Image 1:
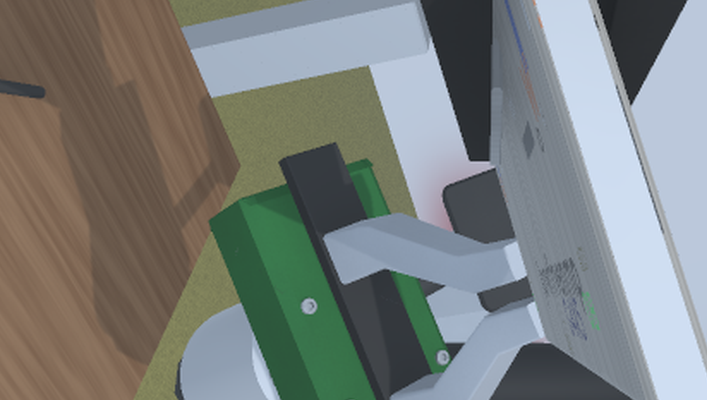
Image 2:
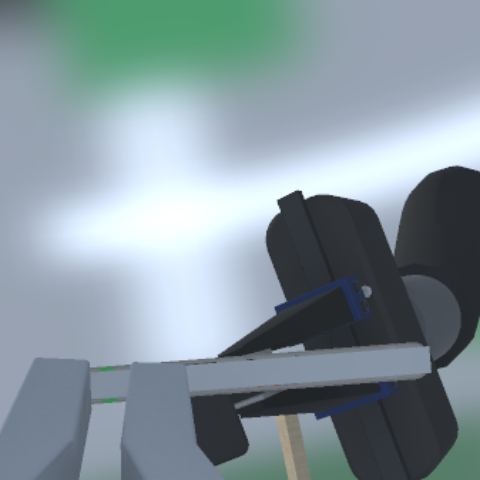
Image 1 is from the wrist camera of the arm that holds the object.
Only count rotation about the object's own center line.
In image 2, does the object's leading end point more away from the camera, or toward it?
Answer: Toward
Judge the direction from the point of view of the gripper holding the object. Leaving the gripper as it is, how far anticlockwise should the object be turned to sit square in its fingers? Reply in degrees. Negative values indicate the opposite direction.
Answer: -16
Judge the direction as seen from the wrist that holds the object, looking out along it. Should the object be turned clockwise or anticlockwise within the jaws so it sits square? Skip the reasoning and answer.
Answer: Clockwise
